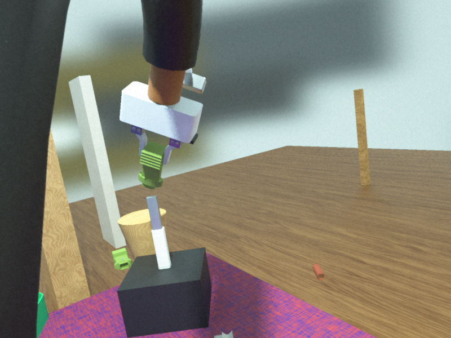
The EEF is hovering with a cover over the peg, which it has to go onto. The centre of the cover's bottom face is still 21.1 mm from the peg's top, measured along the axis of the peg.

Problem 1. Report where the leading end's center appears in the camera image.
(149, 185)
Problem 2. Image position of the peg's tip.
(151, 196)
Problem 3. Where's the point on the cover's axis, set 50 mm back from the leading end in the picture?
(153, 162)
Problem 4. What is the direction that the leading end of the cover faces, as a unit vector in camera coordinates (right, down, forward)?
[-0.24, 0.78, 0.58]
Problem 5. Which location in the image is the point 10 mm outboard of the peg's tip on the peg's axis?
(150, 191)
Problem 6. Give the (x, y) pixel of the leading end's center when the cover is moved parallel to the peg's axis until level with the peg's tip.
(151, 197)
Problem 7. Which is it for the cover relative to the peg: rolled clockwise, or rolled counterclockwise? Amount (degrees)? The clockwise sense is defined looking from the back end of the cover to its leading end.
Can't tell exactly from this view: probably between 37° clockwise and 1° clockwise. A closer look or another angle would help.
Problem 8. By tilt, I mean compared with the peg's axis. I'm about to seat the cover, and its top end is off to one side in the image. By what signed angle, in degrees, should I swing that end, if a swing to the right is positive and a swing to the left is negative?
-15°
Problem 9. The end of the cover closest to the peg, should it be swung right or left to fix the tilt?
It should be swung right.
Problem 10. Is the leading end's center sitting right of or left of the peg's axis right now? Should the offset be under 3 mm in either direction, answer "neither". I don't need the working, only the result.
neither
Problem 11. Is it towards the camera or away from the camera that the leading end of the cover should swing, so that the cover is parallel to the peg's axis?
towards
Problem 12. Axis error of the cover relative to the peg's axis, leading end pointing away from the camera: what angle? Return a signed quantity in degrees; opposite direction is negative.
31
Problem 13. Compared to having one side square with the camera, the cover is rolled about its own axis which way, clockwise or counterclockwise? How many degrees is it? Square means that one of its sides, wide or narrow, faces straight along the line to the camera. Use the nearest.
Can't tell exactly from this view: somewhere between 41° clockwise and 4° clockwise. I'd look again from closer, or from another side.
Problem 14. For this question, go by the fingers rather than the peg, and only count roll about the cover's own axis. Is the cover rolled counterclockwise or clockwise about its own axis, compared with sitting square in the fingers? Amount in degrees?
Unclear from this view: somewhere between 20° clockwise and 16° counterclockwise. I'd look again from closer, or from another side.
